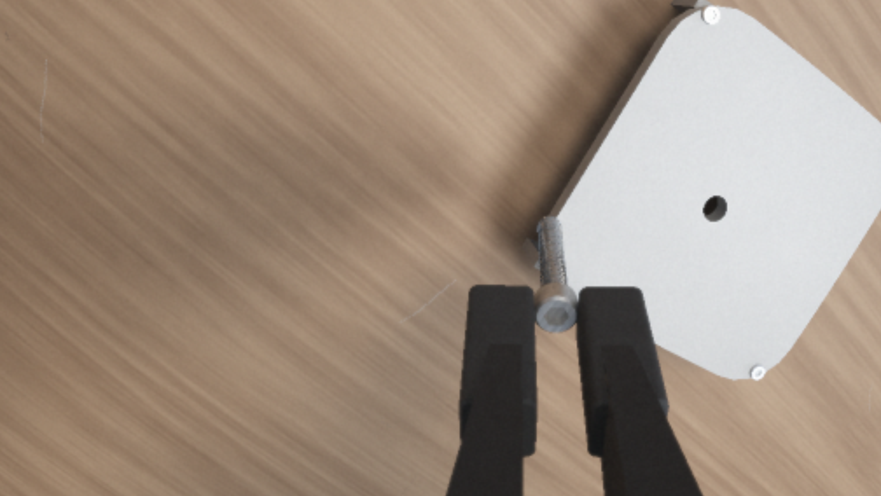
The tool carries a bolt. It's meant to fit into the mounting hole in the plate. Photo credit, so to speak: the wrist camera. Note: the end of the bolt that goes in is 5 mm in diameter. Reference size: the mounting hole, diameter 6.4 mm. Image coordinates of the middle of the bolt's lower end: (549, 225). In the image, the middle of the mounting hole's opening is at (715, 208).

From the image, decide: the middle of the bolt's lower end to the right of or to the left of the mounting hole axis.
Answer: left
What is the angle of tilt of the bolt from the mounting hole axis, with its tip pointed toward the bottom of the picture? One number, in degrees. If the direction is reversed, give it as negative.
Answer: -11
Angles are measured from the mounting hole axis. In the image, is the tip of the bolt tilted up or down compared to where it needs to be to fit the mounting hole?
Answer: up
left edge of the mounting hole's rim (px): (702, 209)
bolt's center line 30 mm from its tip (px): (556, 311)
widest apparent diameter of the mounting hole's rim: 27 px
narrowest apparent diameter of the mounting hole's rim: 23 px
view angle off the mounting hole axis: 31 deg
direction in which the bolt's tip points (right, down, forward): [-0.01, -0.52, 0.86]
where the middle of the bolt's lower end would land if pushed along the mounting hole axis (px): (540, 214)
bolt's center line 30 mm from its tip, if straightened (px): (591, 279)
